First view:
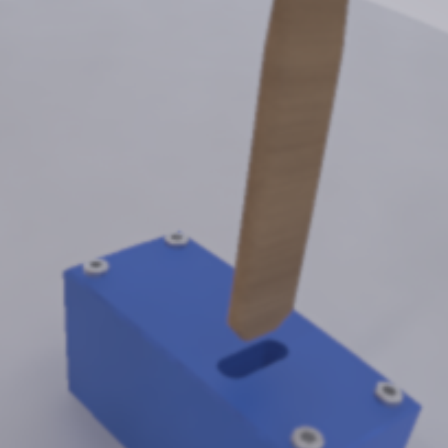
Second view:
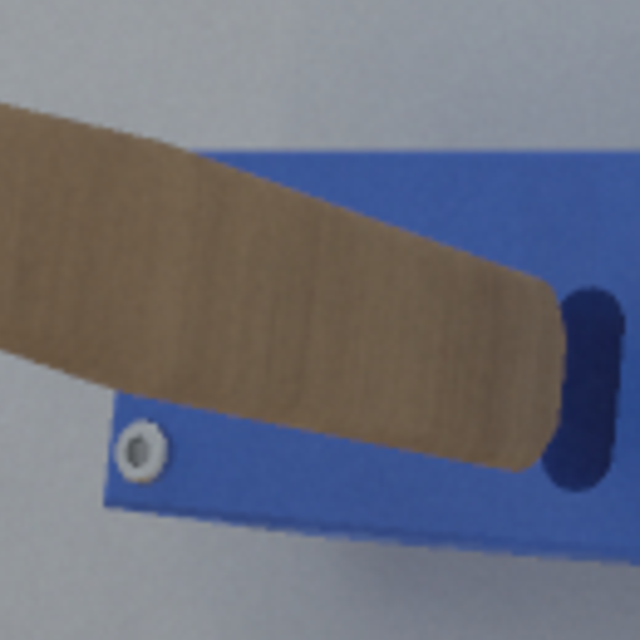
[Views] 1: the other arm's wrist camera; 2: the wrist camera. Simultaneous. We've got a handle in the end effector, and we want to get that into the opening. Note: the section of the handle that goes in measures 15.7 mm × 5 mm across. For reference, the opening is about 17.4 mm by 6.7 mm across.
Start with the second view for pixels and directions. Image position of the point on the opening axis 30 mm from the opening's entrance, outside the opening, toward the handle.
(404, 339)
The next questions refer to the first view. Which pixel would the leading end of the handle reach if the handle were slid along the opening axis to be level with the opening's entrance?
(253, 358)
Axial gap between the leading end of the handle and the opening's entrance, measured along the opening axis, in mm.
6.9 mm
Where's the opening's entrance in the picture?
(253, 358)
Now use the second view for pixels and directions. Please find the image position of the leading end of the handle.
(546, 380)
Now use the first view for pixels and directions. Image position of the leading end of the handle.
(258, 331)
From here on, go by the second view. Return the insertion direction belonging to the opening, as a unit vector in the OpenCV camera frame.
[0.43, 0.25, 0.87]
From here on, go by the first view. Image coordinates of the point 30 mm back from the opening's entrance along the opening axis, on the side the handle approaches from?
(276, 227)
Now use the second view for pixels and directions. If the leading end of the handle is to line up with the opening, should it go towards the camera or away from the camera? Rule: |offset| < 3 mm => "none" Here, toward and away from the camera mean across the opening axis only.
none
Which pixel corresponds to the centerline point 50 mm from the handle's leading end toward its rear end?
(191, 281)
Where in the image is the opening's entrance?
(582, 388)
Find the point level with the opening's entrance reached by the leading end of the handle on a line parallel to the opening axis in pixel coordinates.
(582, 390)
